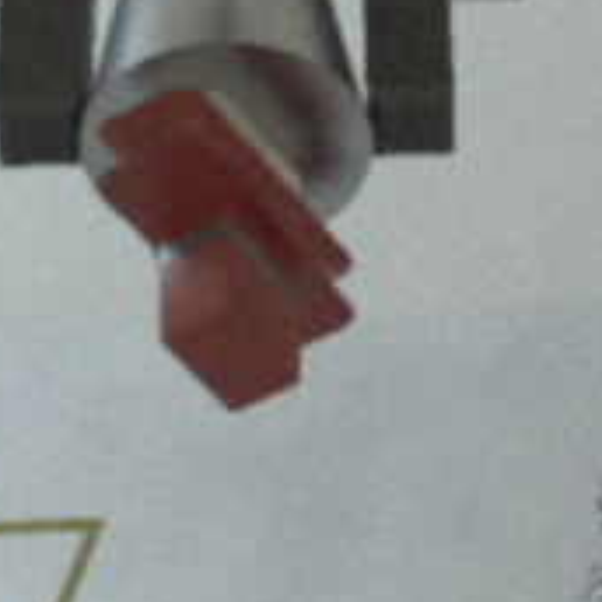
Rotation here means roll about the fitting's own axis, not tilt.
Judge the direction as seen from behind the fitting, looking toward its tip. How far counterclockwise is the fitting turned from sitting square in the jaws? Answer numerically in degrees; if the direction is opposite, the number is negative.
-30
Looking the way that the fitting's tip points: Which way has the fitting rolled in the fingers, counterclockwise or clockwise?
Clockwise
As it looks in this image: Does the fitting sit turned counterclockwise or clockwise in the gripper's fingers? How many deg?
30° counterclockwise
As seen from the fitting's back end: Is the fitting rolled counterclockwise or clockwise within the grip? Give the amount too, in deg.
30° clockwise
